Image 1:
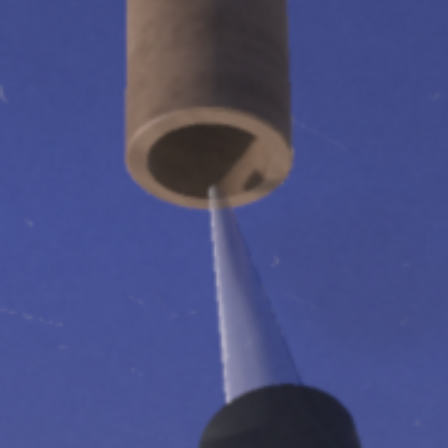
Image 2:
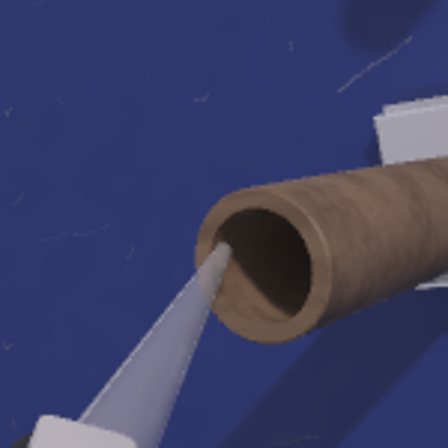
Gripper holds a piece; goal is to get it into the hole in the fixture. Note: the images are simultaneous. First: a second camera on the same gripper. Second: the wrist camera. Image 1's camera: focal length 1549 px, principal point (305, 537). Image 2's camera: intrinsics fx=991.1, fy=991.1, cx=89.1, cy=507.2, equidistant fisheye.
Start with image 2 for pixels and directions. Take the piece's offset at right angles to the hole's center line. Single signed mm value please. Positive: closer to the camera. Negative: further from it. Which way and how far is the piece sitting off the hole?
-4.5
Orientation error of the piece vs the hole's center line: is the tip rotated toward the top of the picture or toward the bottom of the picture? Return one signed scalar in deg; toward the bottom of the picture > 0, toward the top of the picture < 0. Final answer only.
-22
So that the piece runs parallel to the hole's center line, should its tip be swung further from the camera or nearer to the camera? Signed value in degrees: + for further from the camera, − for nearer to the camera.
-10
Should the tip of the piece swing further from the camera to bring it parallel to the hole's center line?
No
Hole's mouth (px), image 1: (209, 162)
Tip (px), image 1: (216, 191)
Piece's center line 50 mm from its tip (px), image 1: (270, 416)
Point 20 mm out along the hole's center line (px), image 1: (211, 288)
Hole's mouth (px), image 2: (259, 267)
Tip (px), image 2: (224, 249)
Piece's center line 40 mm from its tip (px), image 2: (132, 411)
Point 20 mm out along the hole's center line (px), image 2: (177, 293)
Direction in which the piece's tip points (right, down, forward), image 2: [0.37, -0.66, 0.66]
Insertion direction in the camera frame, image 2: [0.65, -0.35, 0.67]
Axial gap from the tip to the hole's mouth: 0.0006 m
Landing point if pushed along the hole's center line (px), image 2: (227, 248)
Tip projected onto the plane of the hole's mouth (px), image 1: (216, 187)
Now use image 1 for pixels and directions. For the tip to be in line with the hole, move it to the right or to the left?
Left
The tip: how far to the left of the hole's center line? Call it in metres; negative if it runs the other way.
-0.0009
